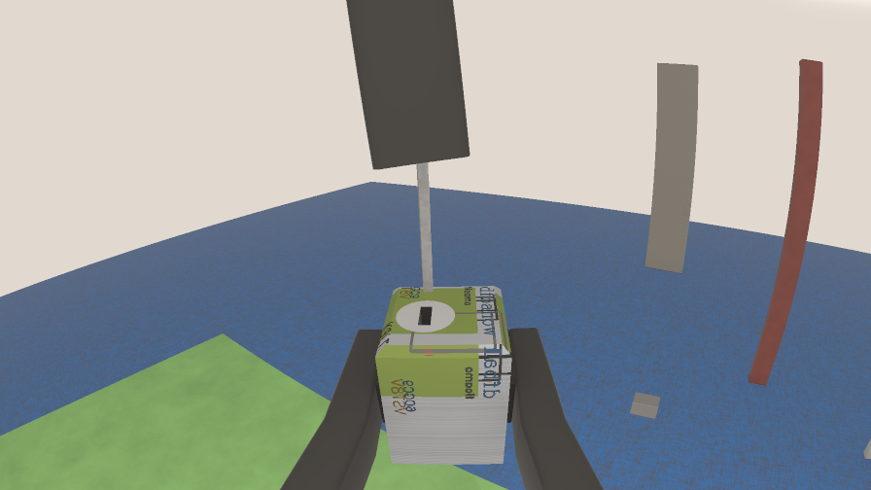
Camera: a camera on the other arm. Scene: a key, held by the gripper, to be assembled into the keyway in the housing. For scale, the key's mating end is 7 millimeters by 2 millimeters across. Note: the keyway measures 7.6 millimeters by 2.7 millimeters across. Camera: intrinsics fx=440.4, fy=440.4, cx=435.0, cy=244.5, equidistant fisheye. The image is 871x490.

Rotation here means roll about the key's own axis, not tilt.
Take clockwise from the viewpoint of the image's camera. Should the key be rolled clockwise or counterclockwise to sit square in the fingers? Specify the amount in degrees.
0.0°
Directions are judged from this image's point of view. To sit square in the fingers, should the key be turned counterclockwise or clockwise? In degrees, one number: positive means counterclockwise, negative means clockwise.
0.0
